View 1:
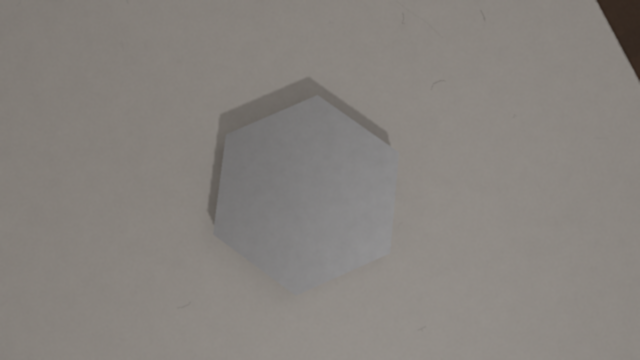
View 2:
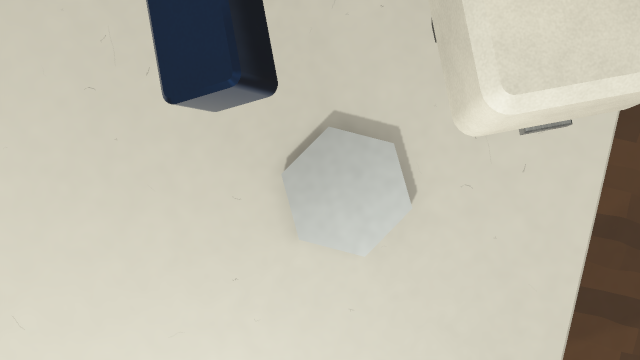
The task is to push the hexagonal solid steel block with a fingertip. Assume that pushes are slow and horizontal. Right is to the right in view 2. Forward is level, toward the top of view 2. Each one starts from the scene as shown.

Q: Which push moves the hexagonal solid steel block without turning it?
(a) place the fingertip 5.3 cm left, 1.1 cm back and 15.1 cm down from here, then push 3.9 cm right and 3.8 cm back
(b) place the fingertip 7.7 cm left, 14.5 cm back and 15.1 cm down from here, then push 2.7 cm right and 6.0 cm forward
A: (b)

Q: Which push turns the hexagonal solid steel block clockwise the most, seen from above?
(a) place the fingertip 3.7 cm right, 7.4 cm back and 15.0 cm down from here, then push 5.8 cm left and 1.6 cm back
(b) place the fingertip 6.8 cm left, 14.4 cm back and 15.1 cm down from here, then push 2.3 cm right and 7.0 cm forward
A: (a)

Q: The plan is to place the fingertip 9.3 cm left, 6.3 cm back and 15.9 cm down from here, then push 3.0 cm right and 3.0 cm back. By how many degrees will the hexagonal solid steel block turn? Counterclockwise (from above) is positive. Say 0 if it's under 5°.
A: 18

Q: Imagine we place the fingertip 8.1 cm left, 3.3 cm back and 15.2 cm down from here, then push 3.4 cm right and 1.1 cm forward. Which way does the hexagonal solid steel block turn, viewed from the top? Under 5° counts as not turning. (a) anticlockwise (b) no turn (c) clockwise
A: c

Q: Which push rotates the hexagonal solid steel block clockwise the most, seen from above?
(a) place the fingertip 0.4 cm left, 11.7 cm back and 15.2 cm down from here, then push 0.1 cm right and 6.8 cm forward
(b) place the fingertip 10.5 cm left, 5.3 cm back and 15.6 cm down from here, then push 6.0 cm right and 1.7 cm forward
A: (b)
